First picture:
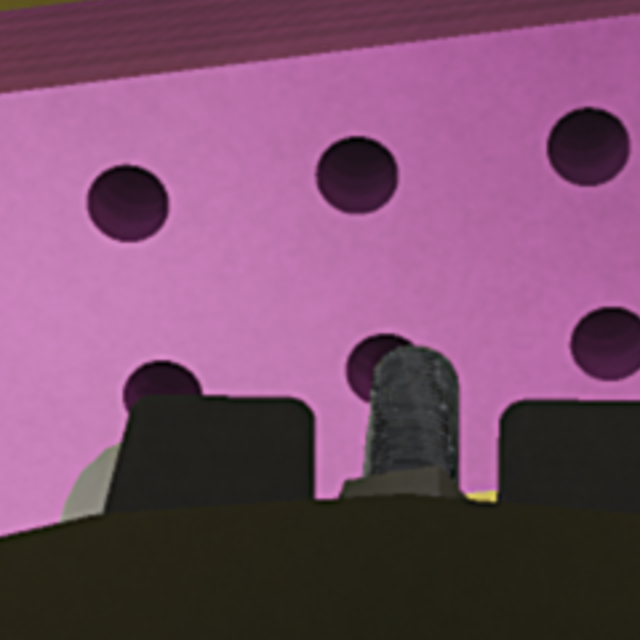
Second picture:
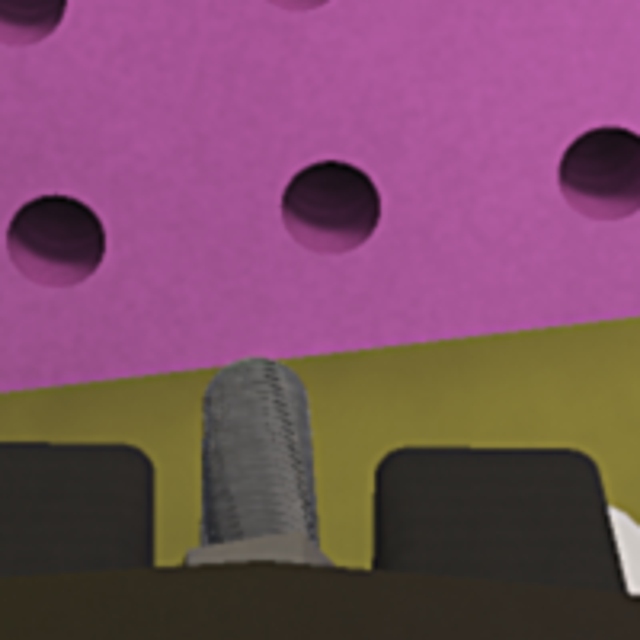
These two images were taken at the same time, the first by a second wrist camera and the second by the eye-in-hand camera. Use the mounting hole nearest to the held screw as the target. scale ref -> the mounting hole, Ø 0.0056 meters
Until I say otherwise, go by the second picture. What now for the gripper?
Swing the held screw's back end 2.0 degrees toward the camera, pivoting on its leading end. Move the held screw 3.9 mm right and 1.6 mm away from the camera. Then push it straight in.
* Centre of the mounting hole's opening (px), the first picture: [357, 175]
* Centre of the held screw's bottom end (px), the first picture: [416, 384]
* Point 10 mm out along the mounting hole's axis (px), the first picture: [353, 228]
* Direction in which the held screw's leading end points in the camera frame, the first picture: [0.03, -0.30, 0.95]
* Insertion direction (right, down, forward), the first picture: [0.01, -0.34, 0.94]
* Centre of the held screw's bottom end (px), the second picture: [255, 403]
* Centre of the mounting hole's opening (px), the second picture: [330, 207]
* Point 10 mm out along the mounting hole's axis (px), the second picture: [334, 272]
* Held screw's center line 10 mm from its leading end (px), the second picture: [258, 504]
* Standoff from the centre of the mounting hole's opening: 30.5 mm
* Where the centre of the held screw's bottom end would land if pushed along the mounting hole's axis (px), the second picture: [259, 182]
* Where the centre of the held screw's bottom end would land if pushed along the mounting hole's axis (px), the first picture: [416, 197]
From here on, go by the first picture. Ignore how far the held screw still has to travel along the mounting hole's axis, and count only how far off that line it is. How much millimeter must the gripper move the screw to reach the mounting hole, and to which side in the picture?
4.0 mm to the left
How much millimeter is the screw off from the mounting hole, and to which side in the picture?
4.0 mm to the right
